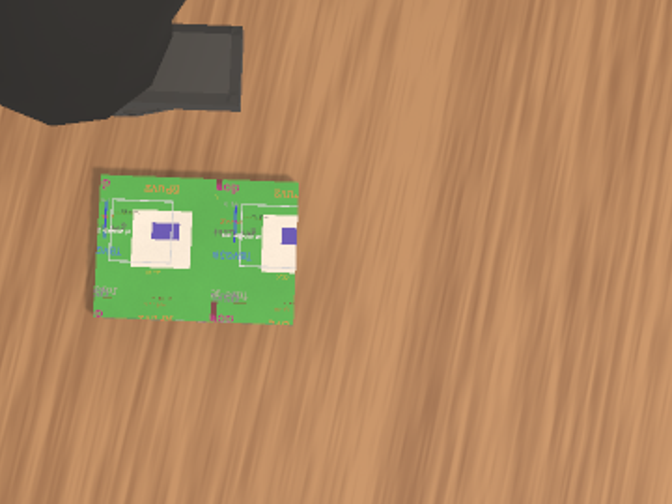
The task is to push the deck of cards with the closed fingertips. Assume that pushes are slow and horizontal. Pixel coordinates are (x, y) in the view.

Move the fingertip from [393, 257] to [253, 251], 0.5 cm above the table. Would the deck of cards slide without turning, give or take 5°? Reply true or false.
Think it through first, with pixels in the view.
In the view, it goes mostly left.
The center of mass is at [197, 250].
The push's line passes through the center of mass.
Pushing left, through the center of mass, slides it with almost no turn.
Answer: true
